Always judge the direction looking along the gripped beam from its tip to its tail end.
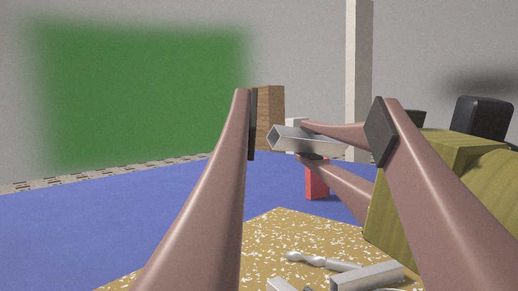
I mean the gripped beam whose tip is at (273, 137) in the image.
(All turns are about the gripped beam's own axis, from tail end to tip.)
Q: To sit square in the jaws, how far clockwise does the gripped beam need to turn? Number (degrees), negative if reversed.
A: -26
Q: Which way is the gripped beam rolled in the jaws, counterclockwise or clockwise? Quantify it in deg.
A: clockwise, 26°
